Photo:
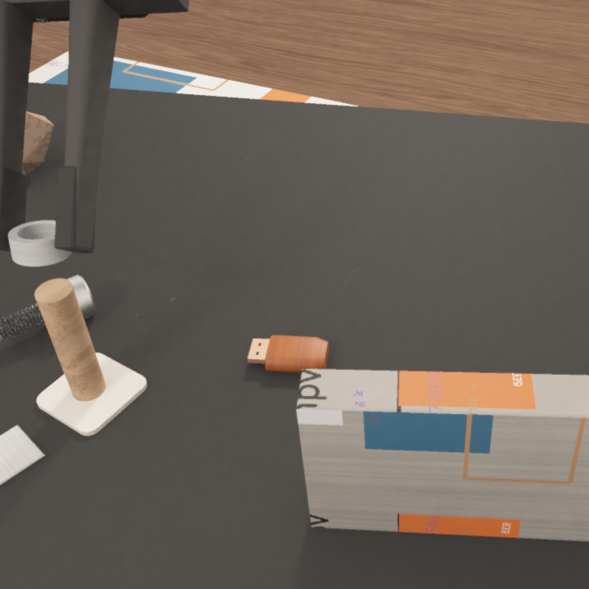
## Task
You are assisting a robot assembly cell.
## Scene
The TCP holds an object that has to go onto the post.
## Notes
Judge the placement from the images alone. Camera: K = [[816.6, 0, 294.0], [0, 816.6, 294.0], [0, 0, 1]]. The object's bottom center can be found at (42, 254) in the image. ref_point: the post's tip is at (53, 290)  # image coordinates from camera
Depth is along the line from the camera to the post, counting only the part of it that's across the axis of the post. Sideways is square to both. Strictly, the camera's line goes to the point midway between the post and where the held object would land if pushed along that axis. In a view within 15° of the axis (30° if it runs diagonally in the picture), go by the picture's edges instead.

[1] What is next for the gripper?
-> Tilt the object's back end 9° left and 10° to the near side, pivoting on its bottom. Move the object 0.7 mm left and 1.2 mm to the near side. Then push it straight on.

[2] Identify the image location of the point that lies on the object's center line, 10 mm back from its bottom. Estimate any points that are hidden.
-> (38, 232)

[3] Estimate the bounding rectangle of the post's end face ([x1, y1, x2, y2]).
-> [34, 278, 72, 302]

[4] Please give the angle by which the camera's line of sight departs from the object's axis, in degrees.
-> 67

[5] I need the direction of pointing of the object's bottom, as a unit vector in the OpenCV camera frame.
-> [0.01, 0.89, 0.45]

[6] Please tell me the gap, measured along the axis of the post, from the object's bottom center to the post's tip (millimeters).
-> 18.2

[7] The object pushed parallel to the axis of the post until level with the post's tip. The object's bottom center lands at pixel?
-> (54, 288)

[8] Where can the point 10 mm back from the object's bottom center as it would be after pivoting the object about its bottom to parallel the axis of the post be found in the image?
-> (35, 235)

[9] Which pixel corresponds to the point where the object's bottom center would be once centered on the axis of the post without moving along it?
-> (41, 256)
